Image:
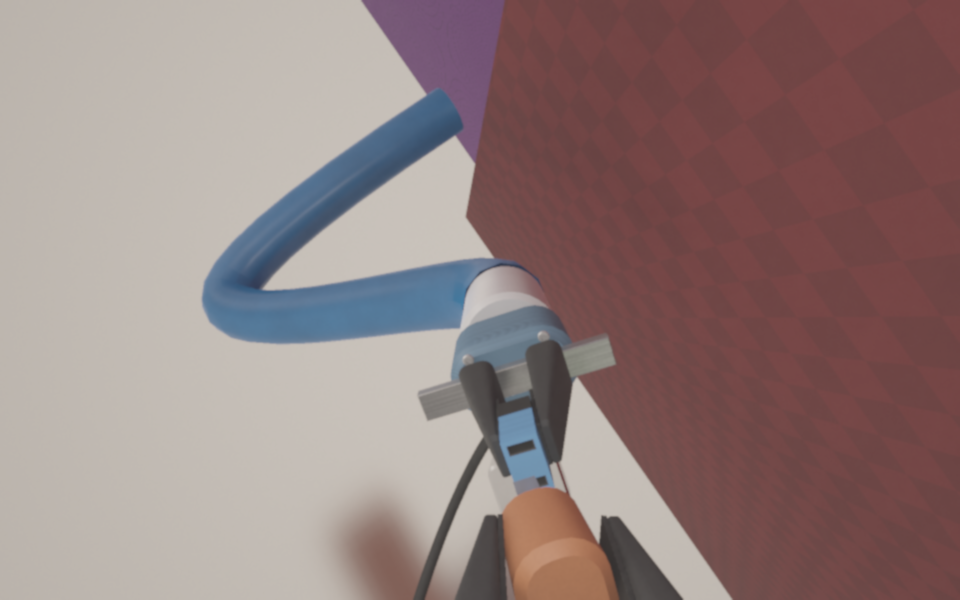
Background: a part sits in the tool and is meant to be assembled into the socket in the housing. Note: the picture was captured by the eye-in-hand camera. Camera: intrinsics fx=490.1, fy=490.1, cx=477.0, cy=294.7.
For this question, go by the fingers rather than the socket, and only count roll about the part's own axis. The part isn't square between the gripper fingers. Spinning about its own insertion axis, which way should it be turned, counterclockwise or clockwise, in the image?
clockwise
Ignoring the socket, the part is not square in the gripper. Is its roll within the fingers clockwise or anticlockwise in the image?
Anticlockwise
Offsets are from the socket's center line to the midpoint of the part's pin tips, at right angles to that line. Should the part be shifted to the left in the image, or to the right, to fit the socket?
It should be shifted to the right.
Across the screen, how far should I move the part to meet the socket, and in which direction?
0.7 mm to the right
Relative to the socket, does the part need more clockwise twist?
No.
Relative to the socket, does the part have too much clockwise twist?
Yes.
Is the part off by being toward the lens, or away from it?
Away from the lens, 3.4 mm.
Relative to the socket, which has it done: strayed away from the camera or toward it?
away
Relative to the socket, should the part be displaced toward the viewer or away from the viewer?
Toward the viewer
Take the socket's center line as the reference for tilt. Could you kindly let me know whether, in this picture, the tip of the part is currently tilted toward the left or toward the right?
The tip is tilted toward the left.
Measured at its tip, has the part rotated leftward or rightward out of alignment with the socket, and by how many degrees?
Leftward, 7°
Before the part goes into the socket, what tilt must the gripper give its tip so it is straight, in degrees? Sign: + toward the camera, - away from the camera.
+7°
